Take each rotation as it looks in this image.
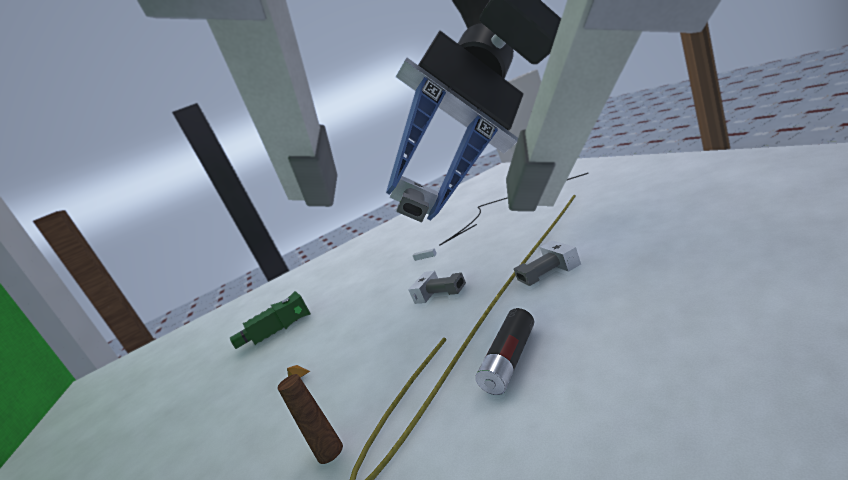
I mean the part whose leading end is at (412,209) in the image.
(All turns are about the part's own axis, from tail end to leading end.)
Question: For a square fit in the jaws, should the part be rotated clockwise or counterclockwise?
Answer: Clockwise
